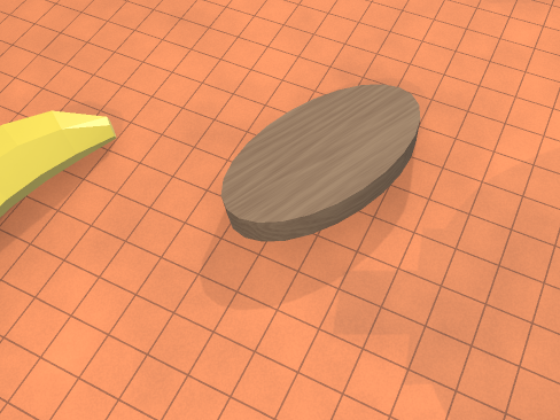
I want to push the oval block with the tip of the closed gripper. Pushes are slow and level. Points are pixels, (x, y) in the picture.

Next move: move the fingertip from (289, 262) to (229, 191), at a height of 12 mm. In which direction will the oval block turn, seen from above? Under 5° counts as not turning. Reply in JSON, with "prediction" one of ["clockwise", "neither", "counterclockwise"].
{"prediction": "clockwise"}
